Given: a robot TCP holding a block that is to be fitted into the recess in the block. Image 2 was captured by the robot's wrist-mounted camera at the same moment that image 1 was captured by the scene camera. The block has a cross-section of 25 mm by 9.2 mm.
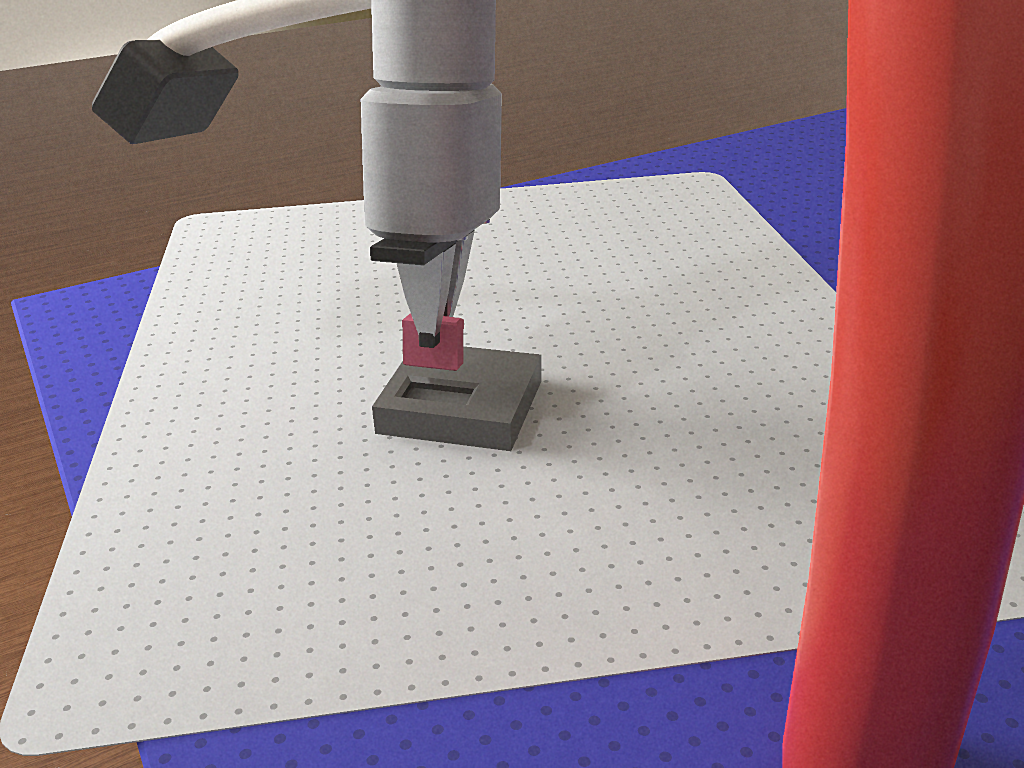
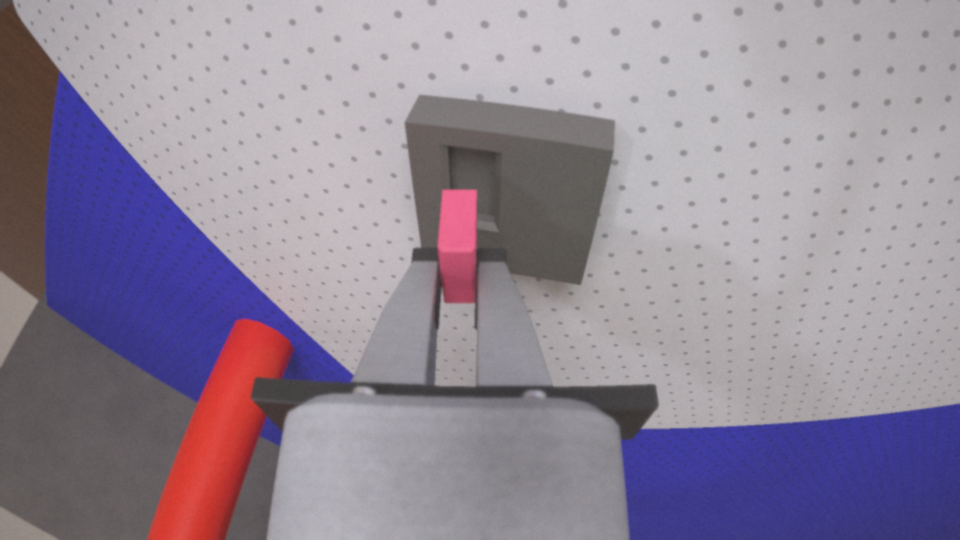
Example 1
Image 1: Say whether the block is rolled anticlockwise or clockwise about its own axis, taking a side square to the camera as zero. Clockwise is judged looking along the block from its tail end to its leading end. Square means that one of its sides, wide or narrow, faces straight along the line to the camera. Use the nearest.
clockwise
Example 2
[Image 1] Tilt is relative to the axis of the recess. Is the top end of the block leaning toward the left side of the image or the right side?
Right side
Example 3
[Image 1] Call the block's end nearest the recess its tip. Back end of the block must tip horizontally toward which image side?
Left
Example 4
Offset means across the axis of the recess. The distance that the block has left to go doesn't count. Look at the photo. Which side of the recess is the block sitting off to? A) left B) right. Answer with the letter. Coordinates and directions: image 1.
A
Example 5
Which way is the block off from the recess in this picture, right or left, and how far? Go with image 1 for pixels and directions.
Left, 0.8 mm
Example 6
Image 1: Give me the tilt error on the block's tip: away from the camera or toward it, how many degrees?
Toward the camera, 10.5°
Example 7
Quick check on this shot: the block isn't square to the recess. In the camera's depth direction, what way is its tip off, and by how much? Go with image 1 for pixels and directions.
Toward the camera, 10.5°
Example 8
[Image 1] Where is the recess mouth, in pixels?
(437, 389)
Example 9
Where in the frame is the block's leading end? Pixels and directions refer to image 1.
(433, 365)
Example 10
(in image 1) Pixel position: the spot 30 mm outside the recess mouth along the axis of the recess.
(432, 330)
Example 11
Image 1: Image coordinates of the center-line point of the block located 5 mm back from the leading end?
(433, 354)
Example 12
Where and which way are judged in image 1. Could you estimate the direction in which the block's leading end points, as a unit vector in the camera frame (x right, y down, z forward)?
[-0.02, 0.93, 0.36]
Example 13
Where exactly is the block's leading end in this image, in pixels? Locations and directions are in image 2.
(461, 218)
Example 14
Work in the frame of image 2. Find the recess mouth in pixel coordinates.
(470, 191)
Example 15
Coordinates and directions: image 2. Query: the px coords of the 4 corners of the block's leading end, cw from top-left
(446, 190), (473, 190), (474, 244), (450, 243)
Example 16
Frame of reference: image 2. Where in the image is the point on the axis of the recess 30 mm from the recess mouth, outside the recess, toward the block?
(446, 266)
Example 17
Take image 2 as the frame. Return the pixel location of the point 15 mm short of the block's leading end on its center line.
(459, 259)
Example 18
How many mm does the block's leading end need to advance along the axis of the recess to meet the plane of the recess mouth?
12.6 mm
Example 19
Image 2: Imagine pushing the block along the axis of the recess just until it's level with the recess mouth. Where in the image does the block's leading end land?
(470, 189)
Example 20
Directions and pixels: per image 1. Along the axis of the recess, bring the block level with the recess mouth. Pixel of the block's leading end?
(435, 389)
